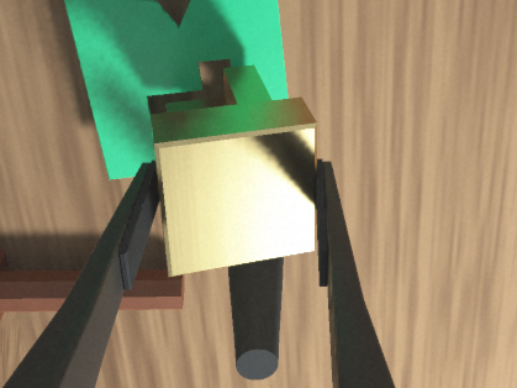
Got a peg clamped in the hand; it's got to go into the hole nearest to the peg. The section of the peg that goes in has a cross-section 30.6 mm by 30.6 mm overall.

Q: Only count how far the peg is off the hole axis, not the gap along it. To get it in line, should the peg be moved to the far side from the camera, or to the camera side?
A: To the far side from the camera, 2 mm.

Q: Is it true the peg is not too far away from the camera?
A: Yes

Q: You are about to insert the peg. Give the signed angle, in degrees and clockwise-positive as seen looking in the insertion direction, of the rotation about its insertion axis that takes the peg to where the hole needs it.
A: -5°

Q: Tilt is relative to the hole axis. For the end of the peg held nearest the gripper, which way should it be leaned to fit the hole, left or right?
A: left

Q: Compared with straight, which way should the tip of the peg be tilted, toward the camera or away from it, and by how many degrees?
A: Toward the camera, 2°

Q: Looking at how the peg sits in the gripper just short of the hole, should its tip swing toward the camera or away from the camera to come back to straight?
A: Its tip should swing 2° toward the camera.

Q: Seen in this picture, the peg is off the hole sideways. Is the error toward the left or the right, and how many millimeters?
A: Toward the right, 7 mm
